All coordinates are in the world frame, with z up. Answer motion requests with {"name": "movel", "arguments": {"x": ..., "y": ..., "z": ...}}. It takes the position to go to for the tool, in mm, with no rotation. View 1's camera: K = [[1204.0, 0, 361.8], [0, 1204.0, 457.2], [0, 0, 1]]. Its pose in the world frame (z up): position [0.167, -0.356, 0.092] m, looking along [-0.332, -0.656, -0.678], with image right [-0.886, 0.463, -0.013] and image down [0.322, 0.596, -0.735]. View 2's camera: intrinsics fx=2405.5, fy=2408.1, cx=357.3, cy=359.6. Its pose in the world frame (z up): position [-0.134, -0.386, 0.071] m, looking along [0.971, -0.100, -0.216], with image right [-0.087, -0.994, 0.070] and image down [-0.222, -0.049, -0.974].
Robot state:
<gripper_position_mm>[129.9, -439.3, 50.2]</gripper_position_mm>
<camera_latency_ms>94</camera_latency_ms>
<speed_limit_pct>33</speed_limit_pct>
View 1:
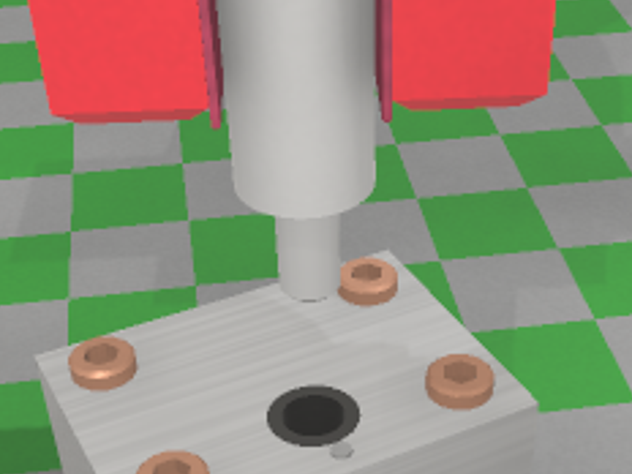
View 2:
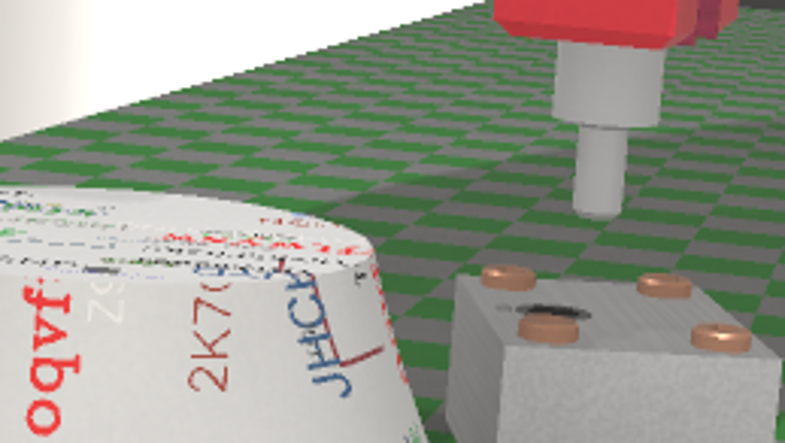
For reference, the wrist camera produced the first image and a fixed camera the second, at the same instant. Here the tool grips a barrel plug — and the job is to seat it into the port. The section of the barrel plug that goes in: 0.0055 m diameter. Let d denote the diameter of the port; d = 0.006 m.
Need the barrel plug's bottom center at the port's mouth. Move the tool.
{"name": "movel", "arguments": {"x": 131.8, "y": -435.8, "z": 38.7}}
